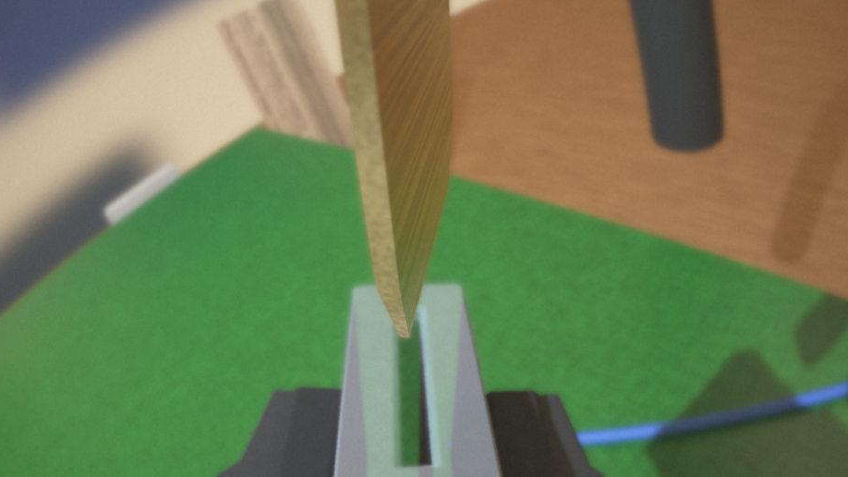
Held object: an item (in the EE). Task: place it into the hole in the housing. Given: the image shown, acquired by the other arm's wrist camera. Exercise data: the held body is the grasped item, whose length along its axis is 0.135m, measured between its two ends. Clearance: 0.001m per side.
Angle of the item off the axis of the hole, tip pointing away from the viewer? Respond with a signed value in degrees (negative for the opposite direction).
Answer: 12
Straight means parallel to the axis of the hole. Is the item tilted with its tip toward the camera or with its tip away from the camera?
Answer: It's tilted 12° with its tip away from the camera.
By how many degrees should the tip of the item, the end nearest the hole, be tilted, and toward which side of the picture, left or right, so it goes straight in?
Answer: 4° to the left
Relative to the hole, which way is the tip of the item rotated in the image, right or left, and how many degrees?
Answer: Right, 4 degrees
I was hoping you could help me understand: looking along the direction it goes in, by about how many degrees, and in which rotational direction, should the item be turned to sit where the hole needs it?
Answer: 14° counterclockwise
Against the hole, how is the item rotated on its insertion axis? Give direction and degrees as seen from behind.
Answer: Clockwise 14°
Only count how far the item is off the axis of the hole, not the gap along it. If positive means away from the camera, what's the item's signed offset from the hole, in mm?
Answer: -5.5 mm
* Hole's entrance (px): [412, 373]
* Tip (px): [428, 248]
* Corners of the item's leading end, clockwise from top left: [441, 185], [448, 185], [409, 336], [400, 335]
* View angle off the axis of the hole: 47°
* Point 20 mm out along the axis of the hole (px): [413, 235]
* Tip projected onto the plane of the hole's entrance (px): [424, 403]
